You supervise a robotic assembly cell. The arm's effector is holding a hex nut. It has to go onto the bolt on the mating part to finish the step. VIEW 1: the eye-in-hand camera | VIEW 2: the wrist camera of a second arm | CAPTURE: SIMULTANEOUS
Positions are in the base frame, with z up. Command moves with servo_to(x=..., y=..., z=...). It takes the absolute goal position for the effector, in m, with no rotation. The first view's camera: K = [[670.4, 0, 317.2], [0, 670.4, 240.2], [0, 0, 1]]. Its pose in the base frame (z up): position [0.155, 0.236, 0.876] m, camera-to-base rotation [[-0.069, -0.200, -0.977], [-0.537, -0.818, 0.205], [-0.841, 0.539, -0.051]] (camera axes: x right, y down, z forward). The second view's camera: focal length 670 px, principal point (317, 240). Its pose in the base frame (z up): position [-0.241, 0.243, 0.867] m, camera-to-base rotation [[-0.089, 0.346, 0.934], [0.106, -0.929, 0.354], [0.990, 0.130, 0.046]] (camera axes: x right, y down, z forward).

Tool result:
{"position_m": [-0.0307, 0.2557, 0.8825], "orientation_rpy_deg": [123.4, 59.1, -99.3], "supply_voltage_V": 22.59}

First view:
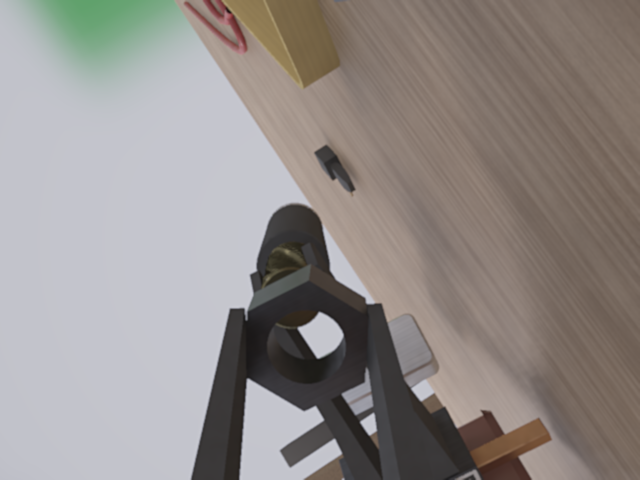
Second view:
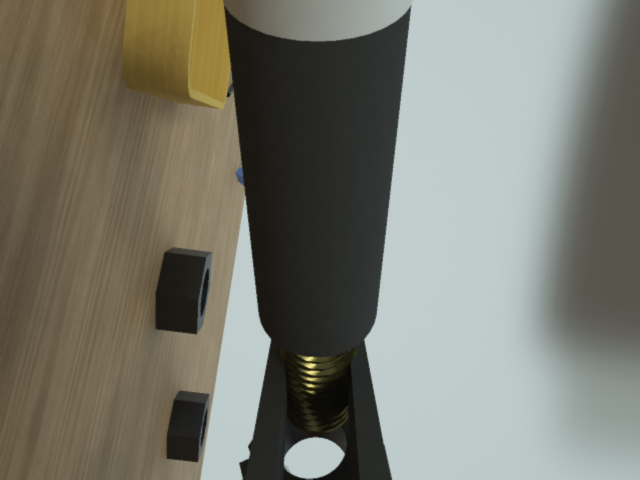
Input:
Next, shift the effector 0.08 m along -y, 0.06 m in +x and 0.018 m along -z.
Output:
servo_to(x=0.0293, y=0.1757, z=0.8645)
